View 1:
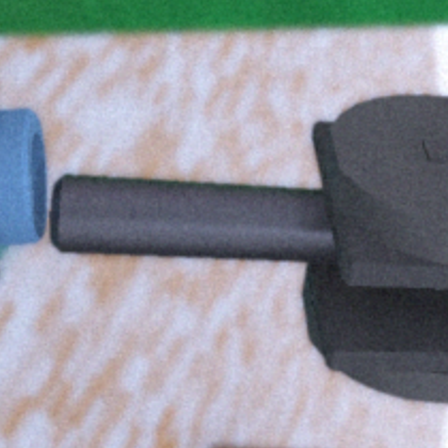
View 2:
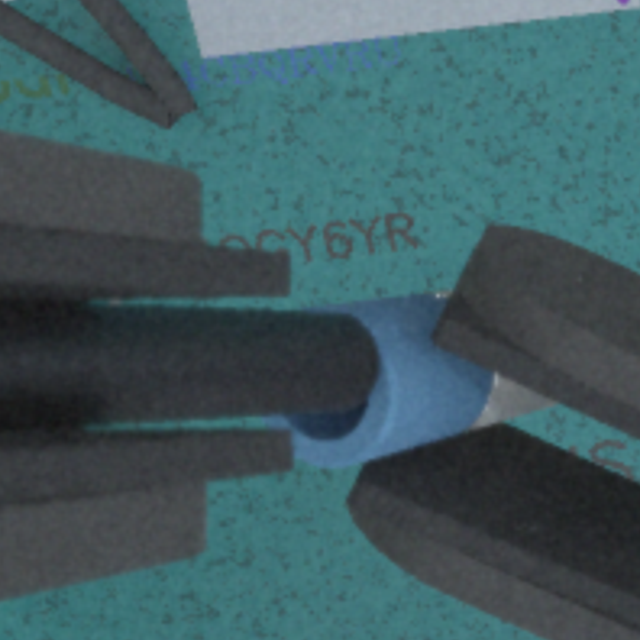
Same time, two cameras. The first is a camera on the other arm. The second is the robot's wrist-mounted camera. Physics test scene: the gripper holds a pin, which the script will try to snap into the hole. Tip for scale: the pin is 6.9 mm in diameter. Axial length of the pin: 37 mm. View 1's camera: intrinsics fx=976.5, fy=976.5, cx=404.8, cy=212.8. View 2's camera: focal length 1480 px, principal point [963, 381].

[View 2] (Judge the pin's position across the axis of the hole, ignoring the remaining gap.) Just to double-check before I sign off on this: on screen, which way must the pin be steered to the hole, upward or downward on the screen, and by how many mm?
Downward, 1.5 mm
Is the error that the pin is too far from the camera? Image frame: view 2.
No
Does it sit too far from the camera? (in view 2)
No.
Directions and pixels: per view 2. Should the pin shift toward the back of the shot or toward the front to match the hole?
Toward the back
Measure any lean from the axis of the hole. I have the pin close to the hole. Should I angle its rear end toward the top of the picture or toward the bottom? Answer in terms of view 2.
Bottom
